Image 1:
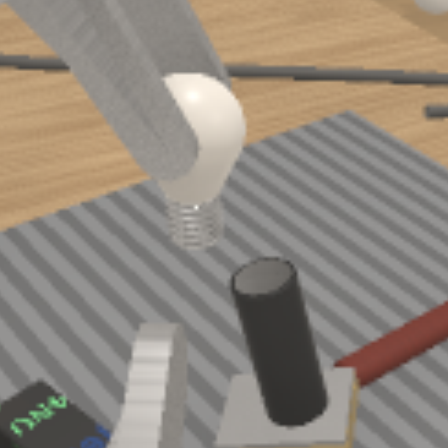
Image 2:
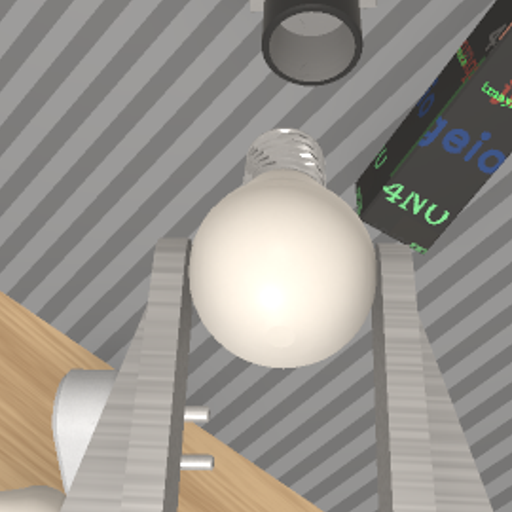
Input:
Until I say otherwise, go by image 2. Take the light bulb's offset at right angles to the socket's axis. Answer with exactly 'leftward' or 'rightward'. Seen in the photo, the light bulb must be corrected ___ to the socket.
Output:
rightward
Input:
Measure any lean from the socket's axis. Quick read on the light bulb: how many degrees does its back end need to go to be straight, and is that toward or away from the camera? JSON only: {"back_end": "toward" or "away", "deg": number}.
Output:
{"back_end": "away", "deg": 11}
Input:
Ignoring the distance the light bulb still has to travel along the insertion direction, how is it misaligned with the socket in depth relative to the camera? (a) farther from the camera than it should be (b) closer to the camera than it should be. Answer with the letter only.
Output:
a
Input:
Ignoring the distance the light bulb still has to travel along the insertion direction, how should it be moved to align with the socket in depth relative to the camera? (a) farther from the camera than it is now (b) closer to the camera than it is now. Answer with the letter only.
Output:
b
